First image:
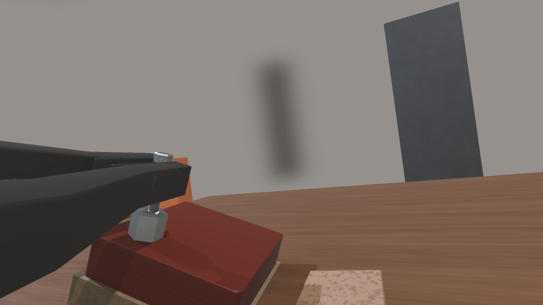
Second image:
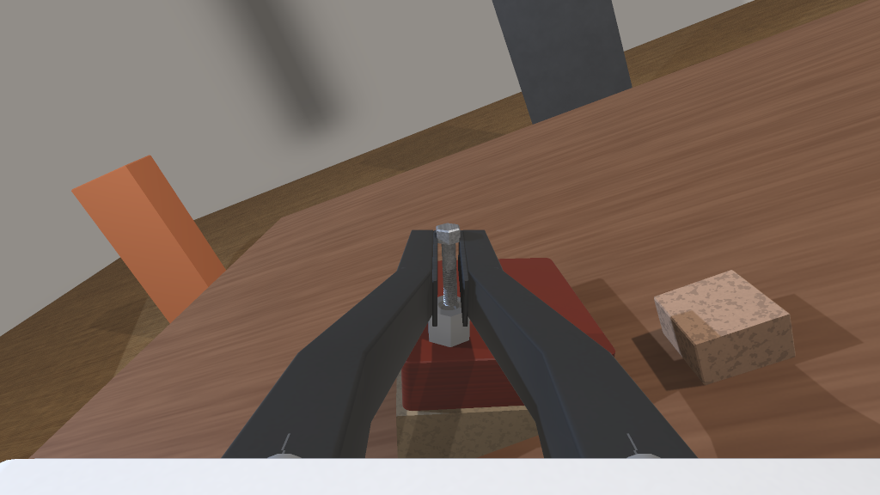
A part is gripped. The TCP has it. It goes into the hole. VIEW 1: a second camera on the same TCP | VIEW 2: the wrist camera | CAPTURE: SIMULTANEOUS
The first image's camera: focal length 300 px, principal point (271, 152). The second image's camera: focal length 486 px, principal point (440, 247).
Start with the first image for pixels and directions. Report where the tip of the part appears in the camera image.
(153, 211)
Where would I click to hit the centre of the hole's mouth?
(150, 211)
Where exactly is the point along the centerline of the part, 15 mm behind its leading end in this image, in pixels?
(160, 174)
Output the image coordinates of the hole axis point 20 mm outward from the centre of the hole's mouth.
(162, 162)
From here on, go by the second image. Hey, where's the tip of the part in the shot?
(450, 303)
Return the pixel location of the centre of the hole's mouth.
(448, 305)
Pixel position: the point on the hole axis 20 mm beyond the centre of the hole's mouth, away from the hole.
(449, 239)
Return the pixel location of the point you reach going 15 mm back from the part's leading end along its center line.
(448, 255)
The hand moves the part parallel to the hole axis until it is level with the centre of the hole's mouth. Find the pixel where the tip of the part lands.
(450, 304)
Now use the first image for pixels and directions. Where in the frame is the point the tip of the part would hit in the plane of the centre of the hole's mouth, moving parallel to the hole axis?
(152, 211)
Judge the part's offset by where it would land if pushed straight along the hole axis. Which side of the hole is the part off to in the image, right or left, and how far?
Right, 1 mm
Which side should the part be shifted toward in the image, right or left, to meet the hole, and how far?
Left, 1 mm
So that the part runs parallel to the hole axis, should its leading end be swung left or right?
left
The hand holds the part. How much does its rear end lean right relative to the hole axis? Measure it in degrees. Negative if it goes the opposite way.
-2
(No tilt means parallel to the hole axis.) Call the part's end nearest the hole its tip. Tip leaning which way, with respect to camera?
Toward the camera.
